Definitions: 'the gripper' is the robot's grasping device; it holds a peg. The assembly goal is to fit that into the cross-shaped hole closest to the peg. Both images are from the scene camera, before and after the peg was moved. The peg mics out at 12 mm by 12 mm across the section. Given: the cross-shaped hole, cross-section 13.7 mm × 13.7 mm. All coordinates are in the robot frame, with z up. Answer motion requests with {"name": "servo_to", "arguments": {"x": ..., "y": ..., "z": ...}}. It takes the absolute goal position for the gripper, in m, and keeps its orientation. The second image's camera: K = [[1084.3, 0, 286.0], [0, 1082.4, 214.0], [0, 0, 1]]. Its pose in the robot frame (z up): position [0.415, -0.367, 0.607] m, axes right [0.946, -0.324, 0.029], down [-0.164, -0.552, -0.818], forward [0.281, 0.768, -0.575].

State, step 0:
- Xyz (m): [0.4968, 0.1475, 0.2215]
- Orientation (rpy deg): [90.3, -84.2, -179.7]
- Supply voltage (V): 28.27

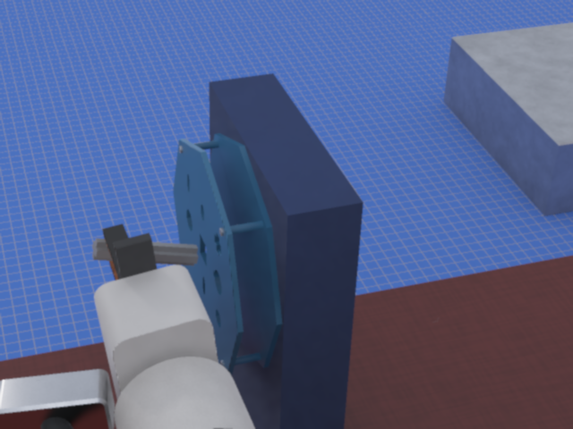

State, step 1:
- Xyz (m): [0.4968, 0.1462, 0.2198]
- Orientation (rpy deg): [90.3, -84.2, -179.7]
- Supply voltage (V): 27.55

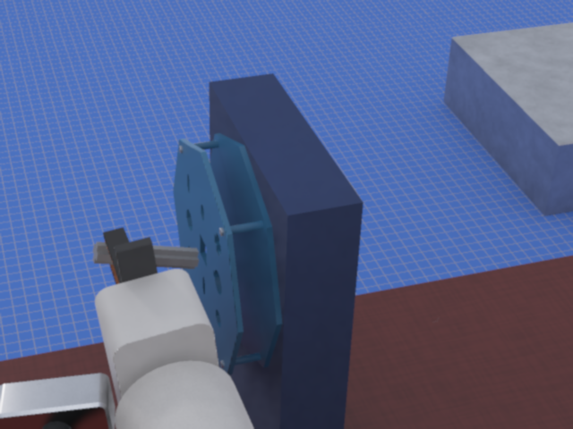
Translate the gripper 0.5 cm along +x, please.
{"name": "servo_to", "arguments": {"x": 0.5018, "y": 0.1462, "z": 0.2198}}
